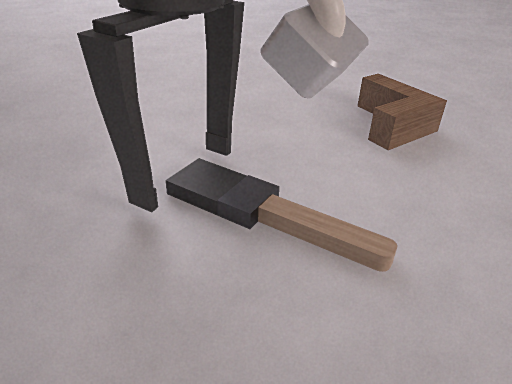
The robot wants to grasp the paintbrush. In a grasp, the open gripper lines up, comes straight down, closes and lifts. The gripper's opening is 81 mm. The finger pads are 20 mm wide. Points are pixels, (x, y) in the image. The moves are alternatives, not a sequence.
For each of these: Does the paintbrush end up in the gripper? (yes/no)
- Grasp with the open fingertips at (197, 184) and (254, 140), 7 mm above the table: no
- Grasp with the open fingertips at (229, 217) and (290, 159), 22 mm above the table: no
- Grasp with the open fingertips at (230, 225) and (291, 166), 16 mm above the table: no
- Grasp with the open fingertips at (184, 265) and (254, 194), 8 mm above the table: no
